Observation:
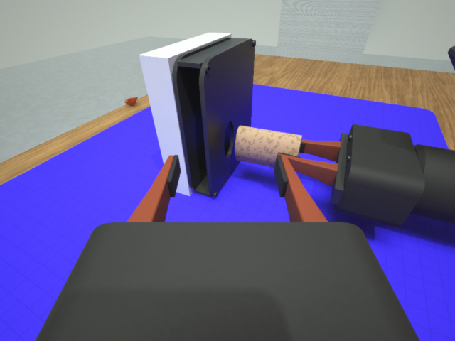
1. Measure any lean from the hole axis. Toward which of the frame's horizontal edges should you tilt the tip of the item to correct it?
Toward the top edge
